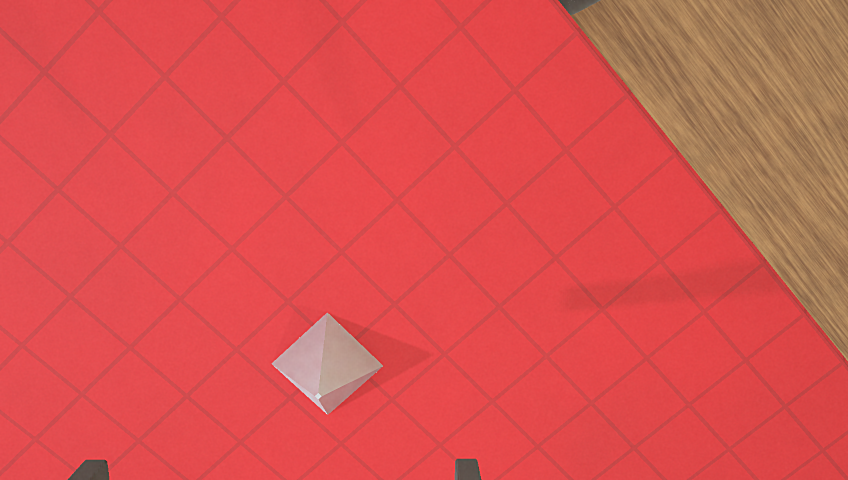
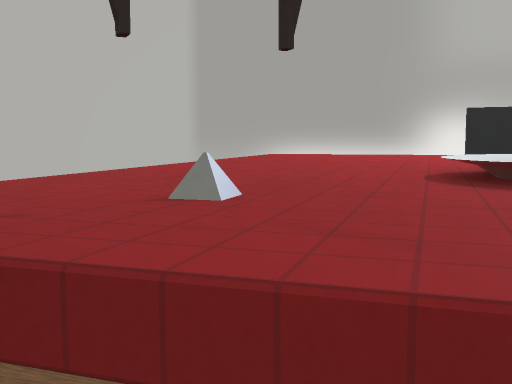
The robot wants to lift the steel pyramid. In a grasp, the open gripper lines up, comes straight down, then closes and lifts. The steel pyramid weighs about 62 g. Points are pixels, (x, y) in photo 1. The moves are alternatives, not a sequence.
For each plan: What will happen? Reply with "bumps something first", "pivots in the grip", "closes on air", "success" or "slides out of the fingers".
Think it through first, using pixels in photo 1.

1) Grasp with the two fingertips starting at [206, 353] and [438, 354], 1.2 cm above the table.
Way in: clear.
The fingers overlap it by 0.4 cm from their tips.
They meet a corner or a slope.
That's too steep for friction to hold.
Answer: slides out of the fingers

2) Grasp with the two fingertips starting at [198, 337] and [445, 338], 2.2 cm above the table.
Way in: clear.
Between the pads: nothing. They close 1.5 cm to the side of it.
Answer: closes on air
